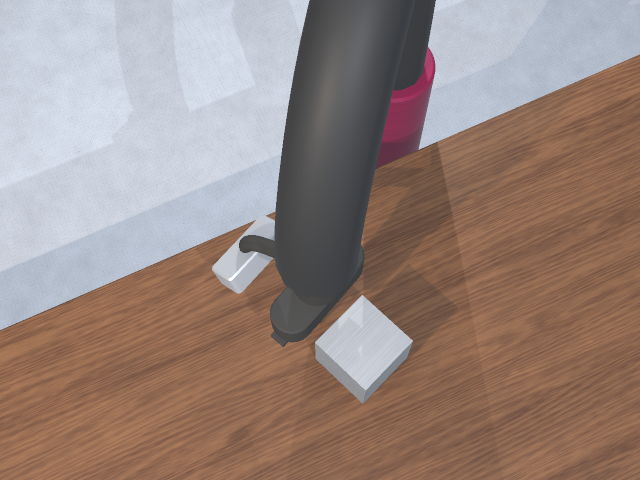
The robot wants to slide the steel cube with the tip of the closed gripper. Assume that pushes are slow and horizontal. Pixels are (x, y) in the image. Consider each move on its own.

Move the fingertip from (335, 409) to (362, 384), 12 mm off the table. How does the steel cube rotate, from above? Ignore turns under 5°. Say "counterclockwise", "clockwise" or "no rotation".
counterclockwise

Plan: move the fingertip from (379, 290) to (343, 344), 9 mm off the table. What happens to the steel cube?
It slides, and turns counterclockwise by about 55° (seen from above).

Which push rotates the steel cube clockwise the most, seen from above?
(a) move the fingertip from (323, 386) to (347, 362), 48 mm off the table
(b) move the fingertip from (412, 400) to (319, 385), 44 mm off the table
(b)

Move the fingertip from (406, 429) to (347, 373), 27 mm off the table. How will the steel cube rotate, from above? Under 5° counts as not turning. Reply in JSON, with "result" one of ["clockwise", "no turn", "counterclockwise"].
{"result": "clockwise"}
